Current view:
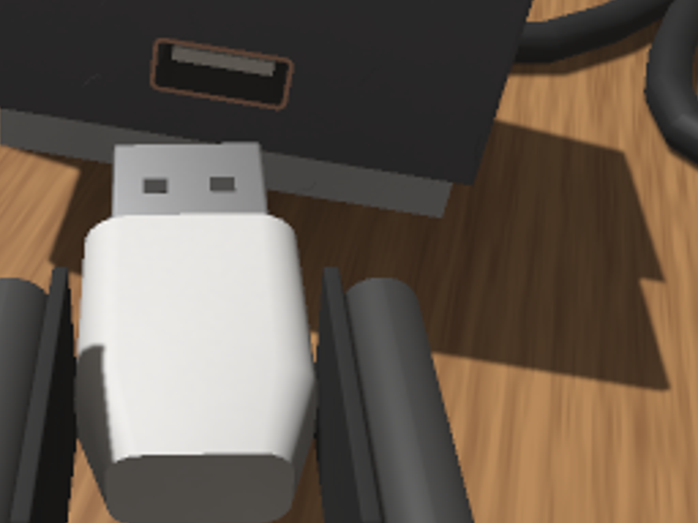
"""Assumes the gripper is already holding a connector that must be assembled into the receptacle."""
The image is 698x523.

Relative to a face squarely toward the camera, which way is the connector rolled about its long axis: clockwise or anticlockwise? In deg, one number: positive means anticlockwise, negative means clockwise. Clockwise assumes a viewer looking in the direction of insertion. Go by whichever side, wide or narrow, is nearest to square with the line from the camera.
-1.5
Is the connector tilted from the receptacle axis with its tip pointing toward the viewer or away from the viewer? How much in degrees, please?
Toward, 1.5°
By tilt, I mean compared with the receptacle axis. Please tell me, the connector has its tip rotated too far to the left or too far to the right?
Too far to the left.
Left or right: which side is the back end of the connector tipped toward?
Right
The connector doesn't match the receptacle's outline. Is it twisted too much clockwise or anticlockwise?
anticlockwise
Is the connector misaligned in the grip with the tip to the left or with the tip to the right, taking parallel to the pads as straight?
Left
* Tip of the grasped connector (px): (187, 164)
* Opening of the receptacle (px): (220, 74)
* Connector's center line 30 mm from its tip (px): (197, 448)
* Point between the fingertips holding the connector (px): (195, 343)
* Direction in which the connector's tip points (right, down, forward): [-0.03, -0.65, 0.76]
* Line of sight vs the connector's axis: 37.0°
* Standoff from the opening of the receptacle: 0.015 m
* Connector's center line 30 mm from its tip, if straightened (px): (126, 429)
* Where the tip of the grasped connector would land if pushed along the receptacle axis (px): (208, 73)
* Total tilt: 9.1°
